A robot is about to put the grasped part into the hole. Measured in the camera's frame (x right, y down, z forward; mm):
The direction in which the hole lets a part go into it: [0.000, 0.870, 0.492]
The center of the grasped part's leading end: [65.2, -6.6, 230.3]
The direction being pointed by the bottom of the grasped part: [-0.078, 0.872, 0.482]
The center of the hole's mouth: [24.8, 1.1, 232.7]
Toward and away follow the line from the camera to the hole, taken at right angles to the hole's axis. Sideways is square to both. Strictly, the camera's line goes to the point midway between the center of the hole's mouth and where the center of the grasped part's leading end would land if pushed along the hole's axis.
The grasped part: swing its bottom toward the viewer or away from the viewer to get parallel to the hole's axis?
away
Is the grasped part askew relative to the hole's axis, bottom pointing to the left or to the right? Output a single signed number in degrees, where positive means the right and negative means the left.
-4.3
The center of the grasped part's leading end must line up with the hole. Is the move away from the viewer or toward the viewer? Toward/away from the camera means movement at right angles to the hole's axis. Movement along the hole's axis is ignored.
toward
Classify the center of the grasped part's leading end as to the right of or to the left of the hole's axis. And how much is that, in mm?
right, 39 mm
